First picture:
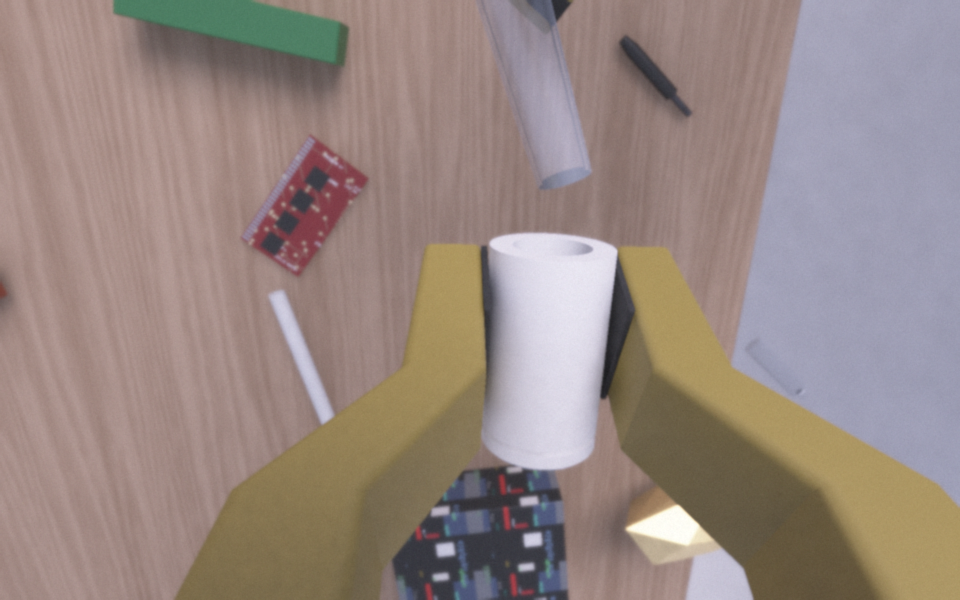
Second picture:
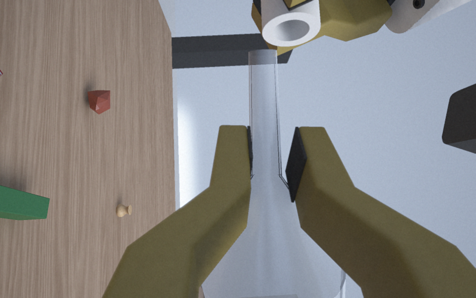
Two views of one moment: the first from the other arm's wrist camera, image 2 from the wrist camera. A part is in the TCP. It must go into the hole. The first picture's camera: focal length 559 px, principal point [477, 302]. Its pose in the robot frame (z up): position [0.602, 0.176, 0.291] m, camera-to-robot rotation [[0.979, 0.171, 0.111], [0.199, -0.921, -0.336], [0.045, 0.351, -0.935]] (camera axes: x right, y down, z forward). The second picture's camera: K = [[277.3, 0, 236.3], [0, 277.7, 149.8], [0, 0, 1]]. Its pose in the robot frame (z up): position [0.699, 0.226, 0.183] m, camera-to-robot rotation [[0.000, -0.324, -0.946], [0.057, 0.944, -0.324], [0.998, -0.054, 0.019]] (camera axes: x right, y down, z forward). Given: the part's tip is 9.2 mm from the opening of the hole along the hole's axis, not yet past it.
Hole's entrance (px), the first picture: [552, 246]
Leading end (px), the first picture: [564, 179]
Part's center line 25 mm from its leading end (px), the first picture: [520, 25]
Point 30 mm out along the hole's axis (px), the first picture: [570, 36]
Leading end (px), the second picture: [262, 51]
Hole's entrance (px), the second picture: [290, 31]
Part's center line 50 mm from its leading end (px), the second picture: [266, 195]
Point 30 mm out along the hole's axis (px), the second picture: [295, 114]
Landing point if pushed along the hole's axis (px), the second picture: [261, 26]
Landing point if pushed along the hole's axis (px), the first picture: [559, 233]
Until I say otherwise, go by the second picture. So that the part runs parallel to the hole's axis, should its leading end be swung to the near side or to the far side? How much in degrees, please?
Far side, 21°
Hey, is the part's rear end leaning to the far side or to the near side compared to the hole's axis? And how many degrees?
Far side, 21°
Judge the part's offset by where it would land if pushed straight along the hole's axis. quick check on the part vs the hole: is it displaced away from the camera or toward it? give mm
toward the camera, 4.9 mm
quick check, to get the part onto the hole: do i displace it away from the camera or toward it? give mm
away from the camera, 4.9 mm
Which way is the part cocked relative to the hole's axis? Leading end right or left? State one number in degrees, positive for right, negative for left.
2
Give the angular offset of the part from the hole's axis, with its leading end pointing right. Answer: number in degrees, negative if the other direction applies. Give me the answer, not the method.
2
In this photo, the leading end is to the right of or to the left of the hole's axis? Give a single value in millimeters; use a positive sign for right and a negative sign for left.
-9.8
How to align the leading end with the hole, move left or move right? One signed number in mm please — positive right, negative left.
9.8
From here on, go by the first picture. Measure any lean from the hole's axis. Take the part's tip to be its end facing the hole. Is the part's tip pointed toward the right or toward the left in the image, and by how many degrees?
Toward the right, 21°
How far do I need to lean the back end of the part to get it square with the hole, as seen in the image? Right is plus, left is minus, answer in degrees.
21°
